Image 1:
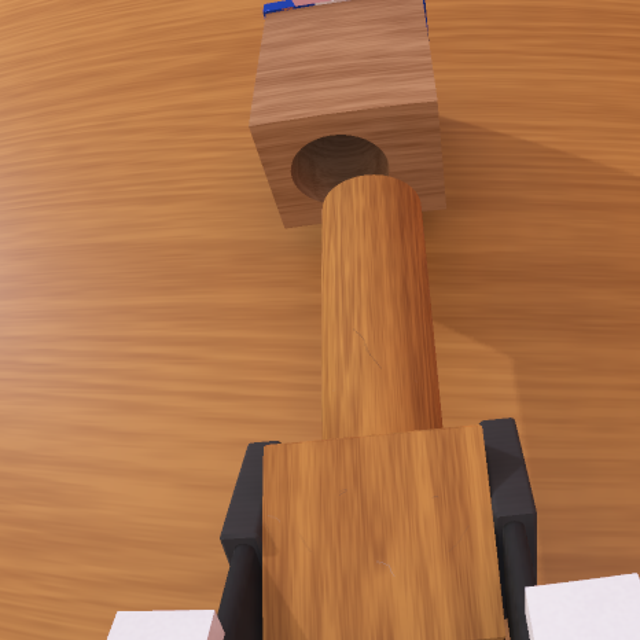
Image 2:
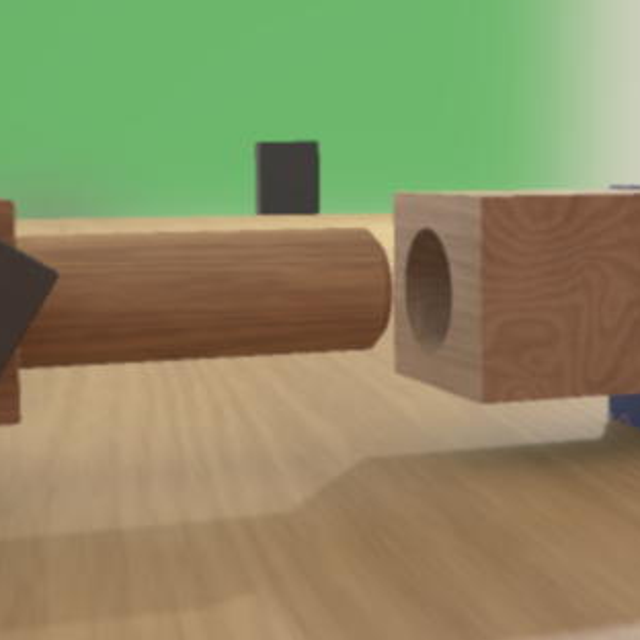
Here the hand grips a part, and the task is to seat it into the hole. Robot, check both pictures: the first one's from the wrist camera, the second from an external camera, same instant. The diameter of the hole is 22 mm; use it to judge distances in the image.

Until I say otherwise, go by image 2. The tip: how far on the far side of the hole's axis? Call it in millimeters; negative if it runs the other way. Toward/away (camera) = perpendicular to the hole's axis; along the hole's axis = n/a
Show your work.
Image 2: tip at (375, 288), hole at (427, 290)
Image 1: tip at (371, 202), hole at (340, 171)
Let g be the gap along the axis, d the offset away from image 2's camera, and s the offset downward in image 2
s ≈ -0.8 mm
In image 2 it looks 8.7 mm out along the axis: 0.93 g + 0.38 d = 8.7
In image 1 it looks 6.6 mm across the axis (right is positive): -0.97 d + 0.26 s = 6.6
Solving: g = 12.2 mm, d = -7.0 mm
Answer: -7.0
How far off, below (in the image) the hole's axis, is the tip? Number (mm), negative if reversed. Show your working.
Tip at (375, 288), hole at (427, 290)
Gap along the axis ≈ 12.3 mm
Pushed straight in, it lands at (442, 285)
Its miss has a component of 4.5 px up in the image
Scale that way ≈ 5.79 px/mm
Offset = 4.5 / 5.79 = 0.8 mm
Answer: -0.8
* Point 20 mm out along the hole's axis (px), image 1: (340, 238)
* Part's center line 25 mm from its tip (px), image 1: (375, 299)
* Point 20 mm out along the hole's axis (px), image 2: (318, 295)
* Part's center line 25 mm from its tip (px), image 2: (229, 294)
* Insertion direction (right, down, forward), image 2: [0.94, -0.04, 0.35]
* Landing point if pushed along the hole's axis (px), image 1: (370, 162)
